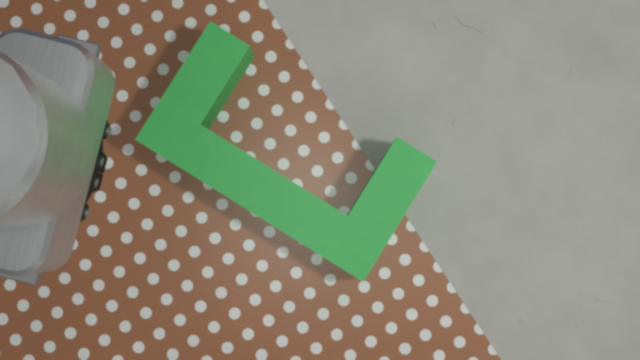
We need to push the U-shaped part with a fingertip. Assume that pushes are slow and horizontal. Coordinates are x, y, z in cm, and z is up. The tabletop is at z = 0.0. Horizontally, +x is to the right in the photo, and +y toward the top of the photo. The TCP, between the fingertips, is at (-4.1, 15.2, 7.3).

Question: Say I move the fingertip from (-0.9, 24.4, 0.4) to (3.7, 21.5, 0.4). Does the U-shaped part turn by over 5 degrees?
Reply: Yes.
